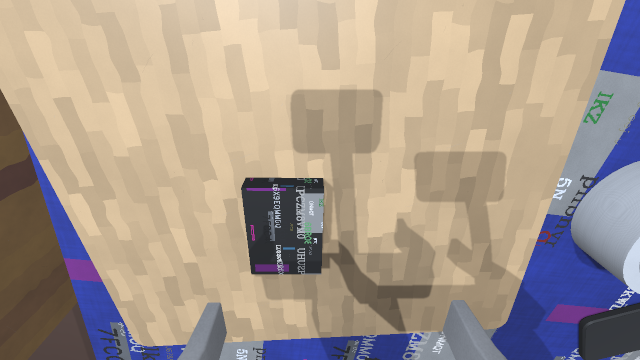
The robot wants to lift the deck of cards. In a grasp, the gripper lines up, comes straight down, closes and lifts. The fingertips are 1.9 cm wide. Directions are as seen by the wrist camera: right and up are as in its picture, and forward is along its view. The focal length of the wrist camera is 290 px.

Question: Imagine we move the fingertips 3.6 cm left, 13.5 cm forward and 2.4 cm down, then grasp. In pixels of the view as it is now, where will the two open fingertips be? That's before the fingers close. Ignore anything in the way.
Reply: [233, 272] and [340, 271]

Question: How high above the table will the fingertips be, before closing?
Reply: 0.9 cm

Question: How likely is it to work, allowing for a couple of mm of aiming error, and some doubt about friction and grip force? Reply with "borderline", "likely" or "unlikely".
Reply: borderline
